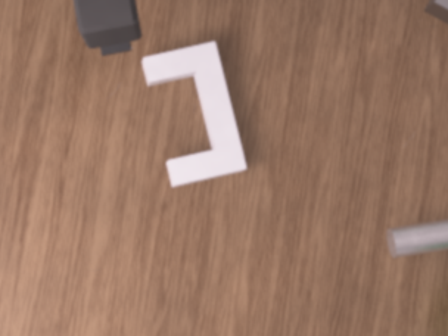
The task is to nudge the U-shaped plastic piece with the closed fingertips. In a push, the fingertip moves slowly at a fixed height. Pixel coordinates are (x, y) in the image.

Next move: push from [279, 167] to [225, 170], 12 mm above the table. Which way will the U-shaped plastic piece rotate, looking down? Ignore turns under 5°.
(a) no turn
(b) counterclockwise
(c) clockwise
c
